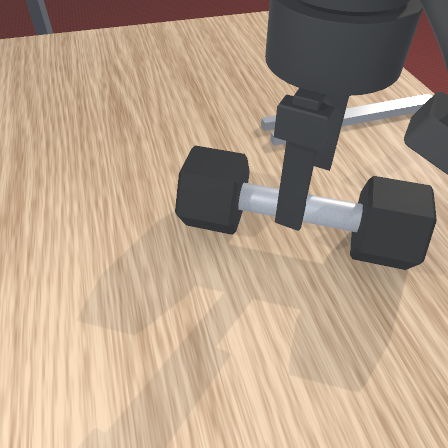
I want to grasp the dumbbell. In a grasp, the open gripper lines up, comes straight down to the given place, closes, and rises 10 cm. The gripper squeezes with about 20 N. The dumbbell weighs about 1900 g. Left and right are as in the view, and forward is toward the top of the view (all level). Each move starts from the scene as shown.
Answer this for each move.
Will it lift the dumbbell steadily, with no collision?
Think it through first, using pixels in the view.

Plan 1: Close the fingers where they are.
Open fingertips: (288, 223) and (318, 167)
Their height above the table: 4.9 cm
Way in: clear.
Between the pads: nothing. They close 0.5 cm short of it.
Answer: No

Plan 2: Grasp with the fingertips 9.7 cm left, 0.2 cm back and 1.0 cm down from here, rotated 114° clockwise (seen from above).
Open fingertips: (161, 180) and (214, 230)
Their height above the table: 3.9 cm
Way in: clear.
The fingers overlap it by 2.5 cm from their tips.
They meet a corner or a slope.
That's too steep for friction to hold.
Answer: No
